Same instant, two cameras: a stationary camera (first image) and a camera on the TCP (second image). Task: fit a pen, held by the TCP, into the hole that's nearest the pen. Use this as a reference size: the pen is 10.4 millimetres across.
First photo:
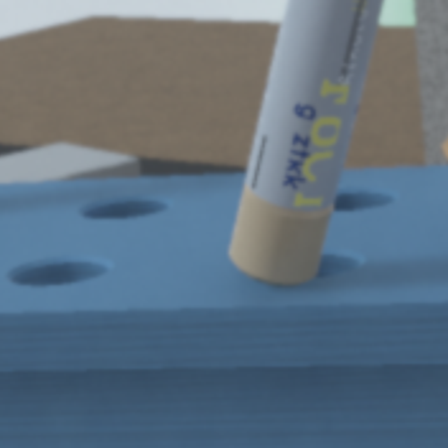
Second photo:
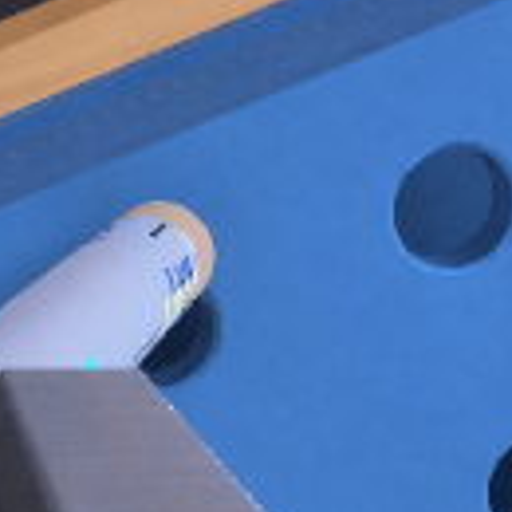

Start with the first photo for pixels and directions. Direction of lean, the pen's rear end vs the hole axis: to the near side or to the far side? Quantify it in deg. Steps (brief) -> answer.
If it were straight, the pen would be seen about 75° from end-on
It's seen about 63° from end-on
Its rear end leans 75 - 63 = 12° to the near side, so its leading end points to the far side
=> 12 degrees to the near side
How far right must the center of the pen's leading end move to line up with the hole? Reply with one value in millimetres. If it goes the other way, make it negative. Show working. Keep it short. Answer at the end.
Leading end at [271, 267], hole at [309, 263]
Gap along the axis ≈ 1.7 mm
Pushed straight in, it lands at [273, 281]
Its miss has a component of 38.2 px left
Scale that way ≈ 8.53 px/mm
Offset = 38.2 / 8.53 = 4.5 mm
=> +4.5
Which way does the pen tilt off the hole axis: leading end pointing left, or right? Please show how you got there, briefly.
Leading end at [271, 267]
30 mm back along its center line: [328, 31]
If it were straight, that would be at [248, 12]
The difference has a component of 76.8 px right
At about 8.94 px/mm, that's 76.8 / 8.94 = 8.6 mm
Its rear end leans asin(8.6 / 30) = 17° that way, so its leading end points left
=> left
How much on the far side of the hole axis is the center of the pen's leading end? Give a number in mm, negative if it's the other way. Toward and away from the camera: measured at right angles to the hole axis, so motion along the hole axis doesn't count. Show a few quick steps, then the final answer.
The first photo: leading end at [271, 267], hole at [309, 263]
The second photo: leading end at [161, 253], hole at [156, 332]
Let g be the gap along the axis, d the offset away from the first photo's camera, and s the offset to the right in the first photo
s ≈ -4.5 mm
In the first photo it looks -0.2 mm out along the axis: 0.96 g + 0.26 d = -0.2
In the second photo it looks -5.7 mm out along the axis: 0.3 g + 0.95 d - 0.06 s = -5.7
Solving: g = 1.6 mm, d = -6.8 mm
=> -6.8
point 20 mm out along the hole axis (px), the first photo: [295, 98]
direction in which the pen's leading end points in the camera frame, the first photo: [-0.20, 0.91, 0.35]
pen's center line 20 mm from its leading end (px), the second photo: [118, 293]
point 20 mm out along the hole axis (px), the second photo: [197, 386]
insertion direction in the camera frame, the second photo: [-0.06, -0.28, 0.96]
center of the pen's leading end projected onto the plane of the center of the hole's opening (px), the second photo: [158, 250]
